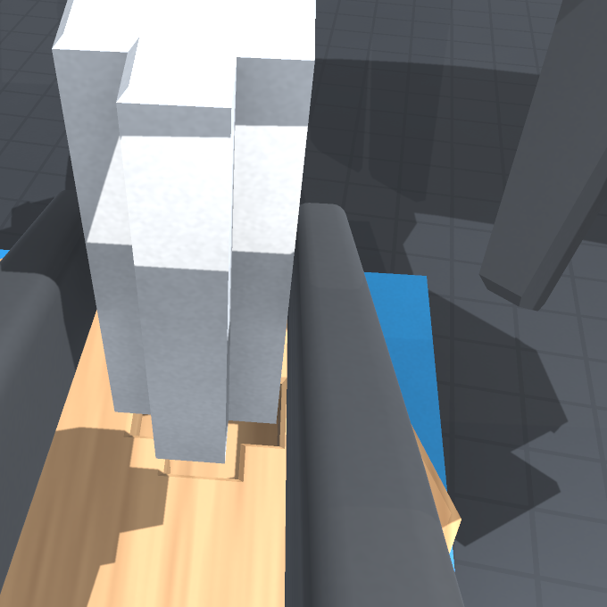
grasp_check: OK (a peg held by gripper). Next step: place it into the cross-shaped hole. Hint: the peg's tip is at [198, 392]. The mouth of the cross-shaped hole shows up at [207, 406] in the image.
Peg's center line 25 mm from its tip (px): [195, 290]
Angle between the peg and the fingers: 67°
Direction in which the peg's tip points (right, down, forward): [0.02, 0.64, 0.77]
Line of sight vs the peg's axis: 31°
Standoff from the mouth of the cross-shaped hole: 0.0265 m
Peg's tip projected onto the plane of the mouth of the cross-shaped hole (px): [200, 473]
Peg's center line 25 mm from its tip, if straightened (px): [195, 290]
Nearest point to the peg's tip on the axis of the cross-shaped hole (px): [206, 321]
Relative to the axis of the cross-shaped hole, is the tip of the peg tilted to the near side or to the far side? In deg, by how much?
0°
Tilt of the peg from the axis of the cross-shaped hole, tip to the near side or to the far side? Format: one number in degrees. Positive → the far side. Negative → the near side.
0
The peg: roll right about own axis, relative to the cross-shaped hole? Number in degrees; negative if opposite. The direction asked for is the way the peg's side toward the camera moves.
0
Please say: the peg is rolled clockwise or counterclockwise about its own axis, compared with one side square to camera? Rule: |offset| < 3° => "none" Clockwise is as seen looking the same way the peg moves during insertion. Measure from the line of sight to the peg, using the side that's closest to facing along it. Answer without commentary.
Clockwise
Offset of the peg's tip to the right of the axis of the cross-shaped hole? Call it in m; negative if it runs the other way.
-0.0015
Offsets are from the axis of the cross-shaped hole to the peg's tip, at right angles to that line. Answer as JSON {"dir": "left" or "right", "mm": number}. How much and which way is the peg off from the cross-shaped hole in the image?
{"dir": "left", "mm": 1.5}
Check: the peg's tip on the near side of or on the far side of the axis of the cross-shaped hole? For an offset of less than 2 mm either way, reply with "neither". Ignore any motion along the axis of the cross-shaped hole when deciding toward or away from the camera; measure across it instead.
Near side
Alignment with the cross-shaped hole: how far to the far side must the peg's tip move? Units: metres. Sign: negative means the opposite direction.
+0.0132
